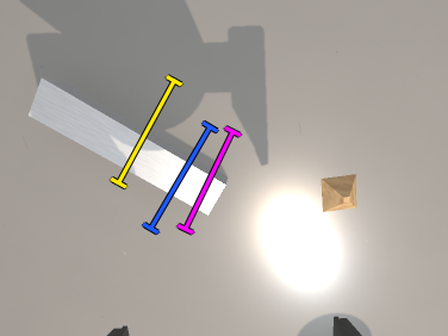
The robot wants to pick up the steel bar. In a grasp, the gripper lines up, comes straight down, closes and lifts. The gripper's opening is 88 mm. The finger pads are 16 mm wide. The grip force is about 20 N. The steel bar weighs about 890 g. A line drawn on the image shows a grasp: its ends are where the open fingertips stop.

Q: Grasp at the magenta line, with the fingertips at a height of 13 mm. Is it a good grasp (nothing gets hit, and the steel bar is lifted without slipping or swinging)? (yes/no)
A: no
